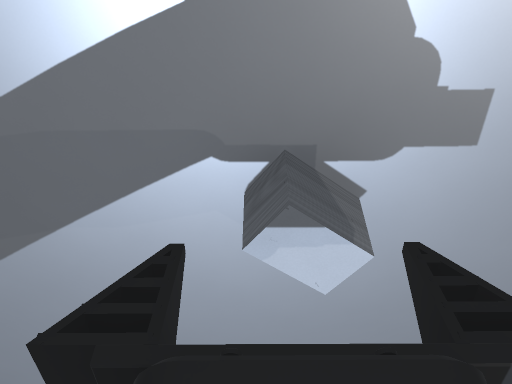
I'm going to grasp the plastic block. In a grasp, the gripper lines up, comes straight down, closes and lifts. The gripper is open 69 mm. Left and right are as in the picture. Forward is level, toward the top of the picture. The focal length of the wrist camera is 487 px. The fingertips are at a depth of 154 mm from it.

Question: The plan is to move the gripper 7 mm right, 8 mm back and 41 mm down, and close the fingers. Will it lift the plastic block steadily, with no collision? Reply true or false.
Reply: false

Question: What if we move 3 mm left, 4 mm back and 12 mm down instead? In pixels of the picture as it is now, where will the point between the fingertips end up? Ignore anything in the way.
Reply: [281, 231]

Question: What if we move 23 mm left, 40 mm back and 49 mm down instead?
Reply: [231, 234]
